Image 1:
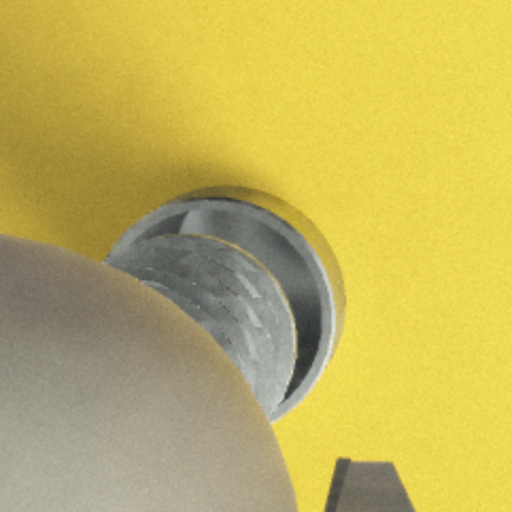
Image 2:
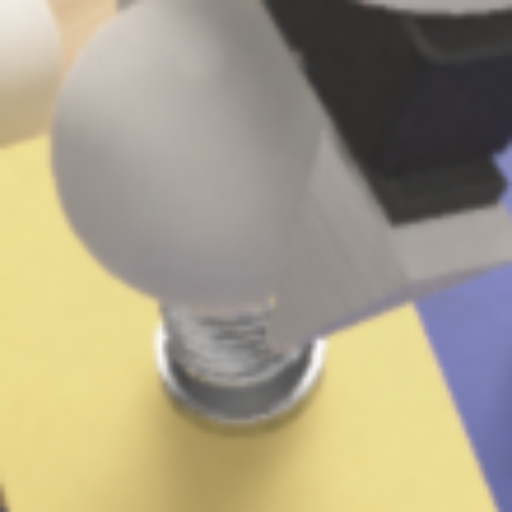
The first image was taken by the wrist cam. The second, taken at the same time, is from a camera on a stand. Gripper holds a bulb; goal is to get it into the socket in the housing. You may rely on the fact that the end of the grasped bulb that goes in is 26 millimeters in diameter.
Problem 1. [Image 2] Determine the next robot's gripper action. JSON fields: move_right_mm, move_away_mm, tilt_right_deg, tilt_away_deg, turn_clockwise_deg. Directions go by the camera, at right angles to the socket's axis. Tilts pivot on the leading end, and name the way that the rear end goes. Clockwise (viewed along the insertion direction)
{"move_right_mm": 0.0, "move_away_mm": 0.2, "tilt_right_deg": 0, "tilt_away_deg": 0, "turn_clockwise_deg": 0}
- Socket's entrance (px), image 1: (211,318)
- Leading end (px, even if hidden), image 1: (188,340)
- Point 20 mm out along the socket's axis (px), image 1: (152,379)
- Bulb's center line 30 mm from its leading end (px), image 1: (77,452)
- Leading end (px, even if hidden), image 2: (237,323)
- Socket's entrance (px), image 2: (239,344)
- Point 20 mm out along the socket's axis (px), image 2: (232,287)
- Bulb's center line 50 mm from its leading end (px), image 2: (216,170)
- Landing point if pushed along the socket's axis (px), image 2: (239,345)
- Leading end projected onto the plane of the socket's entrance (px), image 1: (210,318)
